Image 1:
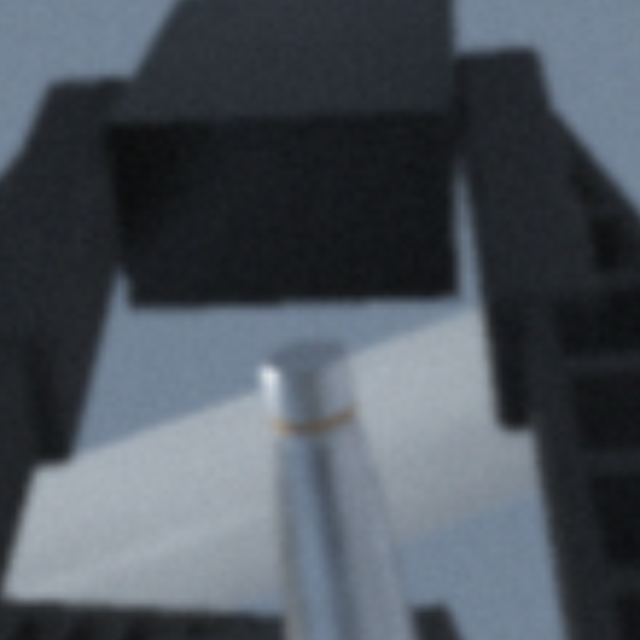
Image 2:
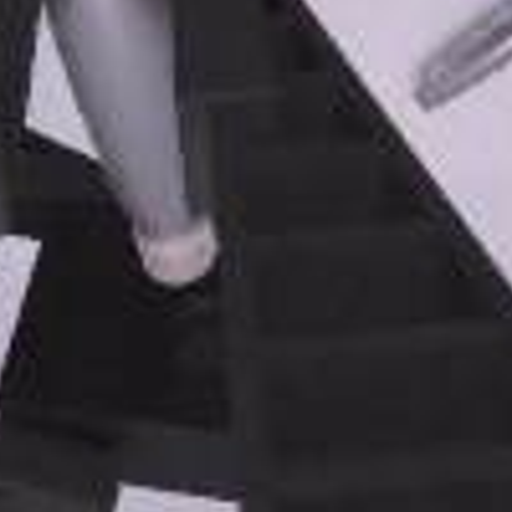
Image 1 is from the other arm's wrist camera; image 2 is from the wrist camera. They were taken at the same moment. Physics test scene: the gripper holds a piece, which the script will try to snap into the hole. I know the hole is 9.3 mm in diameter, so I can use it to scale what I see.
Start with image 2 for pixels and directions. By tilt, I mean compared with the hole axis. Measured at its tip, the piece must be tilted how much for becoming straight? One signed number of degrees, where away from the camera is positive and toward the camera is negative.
+7°
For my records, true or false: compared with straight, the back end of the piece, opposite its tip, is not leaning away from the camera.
False
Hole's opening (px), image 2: (206, 334)
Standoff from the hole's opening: 16.6 mm
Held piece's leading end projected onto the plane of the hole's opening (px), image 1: (290, 194)
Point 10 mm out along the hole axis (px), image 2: (200, 285)
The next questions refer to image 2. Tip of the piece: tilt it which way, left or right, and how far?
5° to the left
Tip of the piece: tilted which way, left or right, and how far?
5° to the right
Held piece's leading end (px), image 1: (304, 356)
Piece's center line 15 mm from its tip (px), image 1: (329, 504)
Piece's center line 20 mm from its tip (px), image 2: (144, 121)
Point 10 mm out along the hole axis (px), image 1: (305, 284)
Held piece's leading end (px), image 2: (180, 253)
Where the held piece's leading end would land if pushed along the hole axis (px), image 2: (191, 335)
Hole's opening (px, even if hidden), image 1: (296, 185)
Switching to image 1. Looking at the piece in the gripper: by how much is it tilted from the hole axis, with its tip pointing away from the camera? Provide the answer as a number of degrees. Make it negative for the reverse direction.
+7
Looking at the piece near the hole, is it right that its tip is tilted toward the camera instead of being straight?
No
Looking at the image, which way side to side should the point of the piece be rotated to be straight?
Right
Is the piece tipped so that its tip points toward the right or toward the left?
Its tip points toward the left.
